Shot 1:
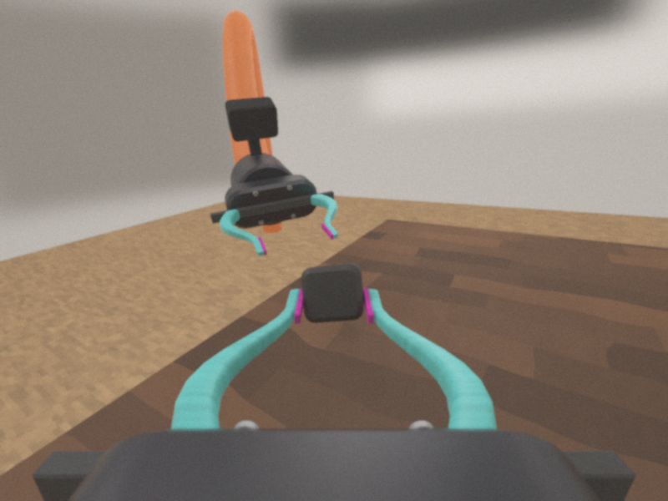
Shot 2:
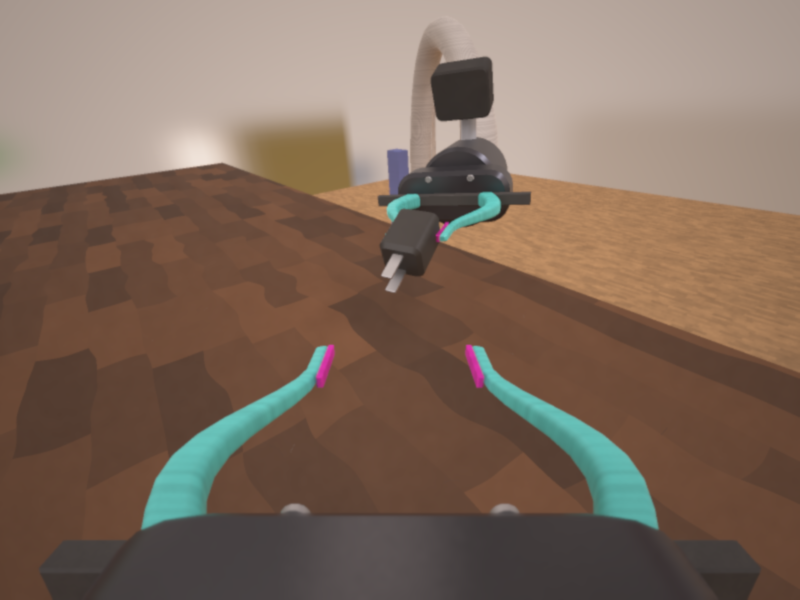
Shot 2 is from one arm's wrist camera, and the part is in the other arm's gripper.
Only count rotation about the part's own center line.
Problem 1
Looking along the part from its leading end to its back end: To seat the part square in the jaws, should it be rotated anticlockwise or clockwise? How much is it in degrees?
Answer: Anticlockwise, 5 deg
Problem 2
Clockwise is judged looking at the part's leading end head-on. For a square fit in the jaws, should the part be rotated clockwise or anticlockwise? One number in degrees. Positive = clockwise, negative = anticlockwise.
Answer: -5
